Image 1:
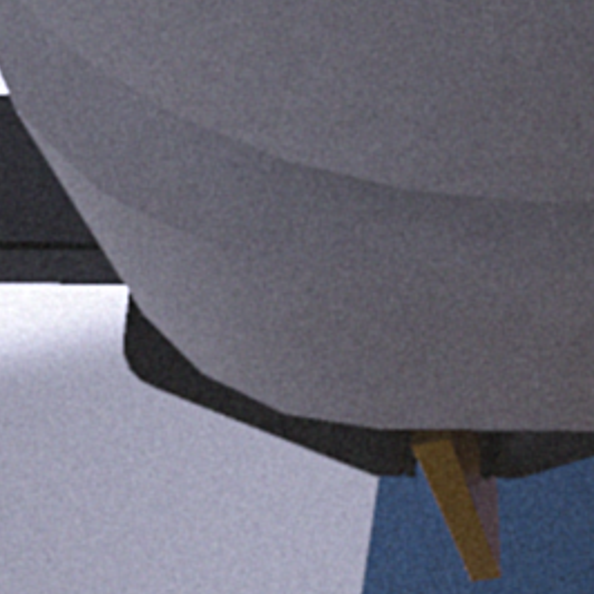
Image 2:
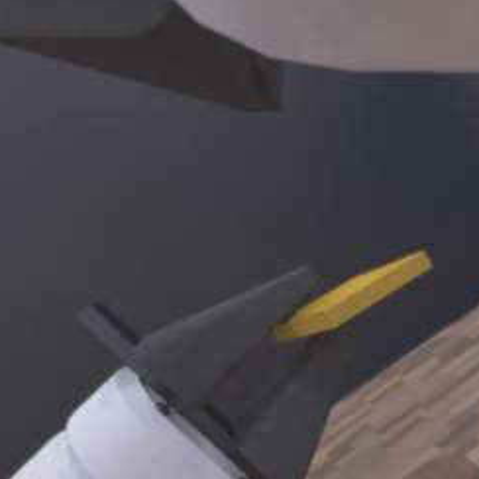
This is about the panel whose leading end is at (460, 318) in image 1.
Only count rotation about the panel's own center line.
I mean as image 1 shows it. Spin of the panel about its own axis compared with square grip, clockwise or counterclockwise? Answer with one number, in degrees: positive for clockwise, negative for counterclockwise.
-17

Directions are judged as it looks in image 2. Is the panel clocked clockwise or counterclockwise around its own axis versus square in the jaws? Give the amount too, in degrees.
clockwise, 17°

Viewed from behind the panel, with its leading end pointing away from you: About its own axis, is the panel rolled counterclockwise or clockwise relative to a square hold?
counterclockwise

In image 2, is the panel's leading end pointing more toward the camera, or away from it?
toward

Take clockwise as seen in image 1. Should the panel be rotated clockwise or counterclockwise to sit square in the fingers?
clockwise
